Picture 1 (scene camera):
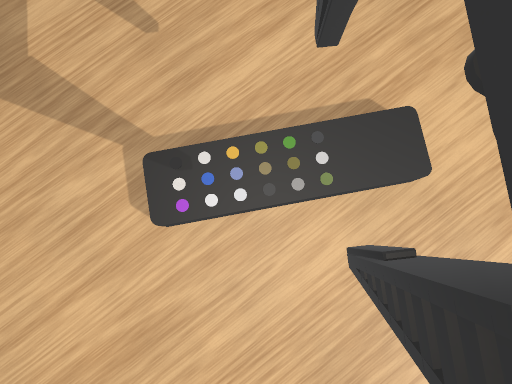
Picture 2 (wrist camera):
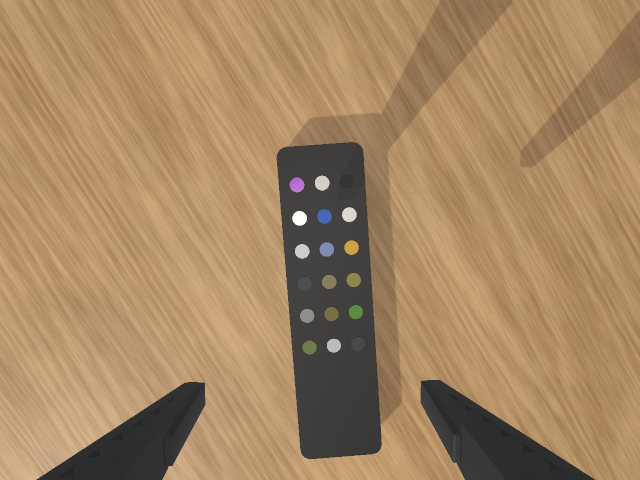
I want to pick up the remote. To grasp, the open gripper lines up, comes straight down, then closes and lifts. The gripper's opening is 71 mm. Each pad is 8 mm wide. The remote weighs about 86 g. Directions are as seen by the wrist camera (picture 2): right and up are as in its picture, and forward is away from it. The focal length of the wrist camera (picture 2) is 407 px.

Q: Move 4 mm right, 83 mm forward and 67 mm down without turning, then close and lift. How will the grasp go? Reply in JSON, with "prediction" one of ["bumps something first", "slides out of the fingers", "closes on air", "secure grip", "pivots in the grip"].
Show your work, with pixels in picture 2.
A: Open fingertips: (257, 459) and (390, 457)
Their height above the table: 6 mm
Way in: clear.
Between the pads: nothing. They close 3 mm to the side of it.
Answer: {"prediction": "closes on air"}
